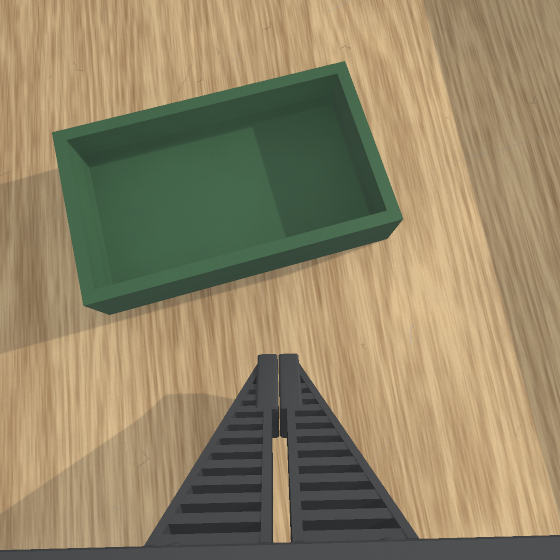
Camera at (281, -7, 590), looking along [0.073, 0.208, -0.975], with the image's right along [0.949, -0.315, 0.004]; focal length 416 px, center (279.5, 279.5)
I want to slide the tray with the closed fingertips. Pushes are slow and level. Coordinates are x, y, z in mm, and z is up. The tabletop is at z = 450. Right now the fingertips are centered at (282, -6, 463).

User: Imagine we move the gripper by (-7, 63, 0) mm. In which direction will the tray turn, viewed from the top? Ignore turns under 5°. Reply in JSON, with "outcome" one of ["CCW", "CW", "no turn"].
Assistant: {"outcome": "CW"}
